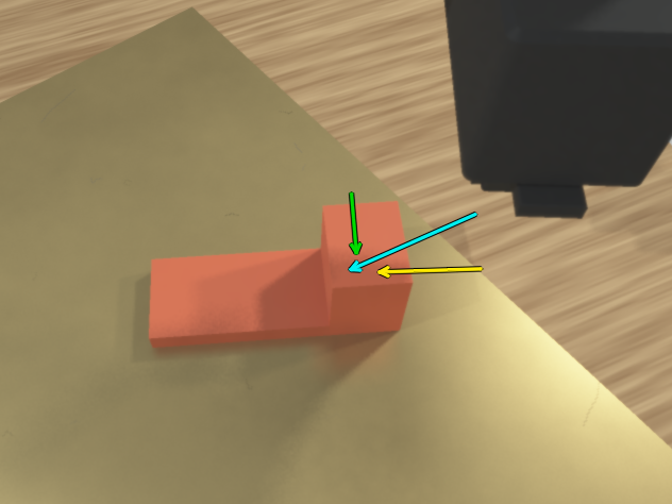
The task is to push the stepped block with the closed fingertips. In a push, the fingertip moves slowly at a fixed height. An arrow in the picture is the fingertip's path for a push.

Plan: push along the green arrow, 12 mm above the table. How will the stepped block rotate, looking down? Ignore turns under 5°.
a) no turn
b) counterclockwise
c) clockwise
c
